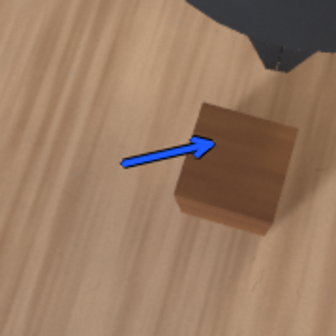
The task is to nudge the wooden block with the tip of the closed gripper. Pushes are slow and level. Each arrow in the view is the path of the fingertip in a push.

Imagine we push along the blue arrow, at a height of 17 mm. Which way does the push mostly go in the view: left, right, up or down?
right

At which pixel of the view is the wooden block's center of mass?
[235, 173]

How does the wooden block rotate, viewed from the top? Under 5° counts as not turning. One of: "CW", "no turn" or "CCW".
CW
